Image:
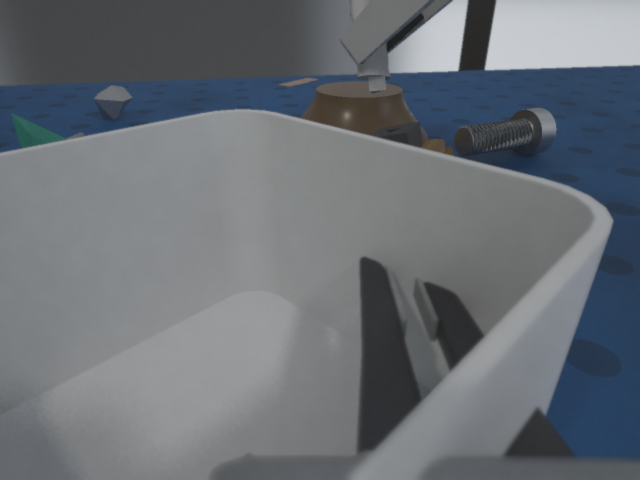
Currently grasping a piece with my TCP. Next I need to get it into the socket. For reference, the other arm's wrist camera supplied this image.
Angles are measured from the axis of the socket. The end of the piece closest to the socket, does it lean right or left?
It leans left.

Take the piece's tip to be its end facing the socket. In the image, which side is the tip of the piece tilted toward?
Left

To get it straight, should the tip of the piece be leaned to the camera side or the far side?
Lean it 15° to the far side.

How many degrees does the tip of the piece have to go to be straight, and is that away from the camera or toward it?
15°, away from the camera

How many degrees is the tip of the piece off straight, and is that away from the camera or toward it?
15°, toward the camera

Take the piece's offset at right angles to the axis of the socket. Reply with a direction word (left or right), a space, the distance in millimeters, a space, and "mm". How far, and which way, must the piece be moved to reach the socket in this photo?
right 5.0 mm
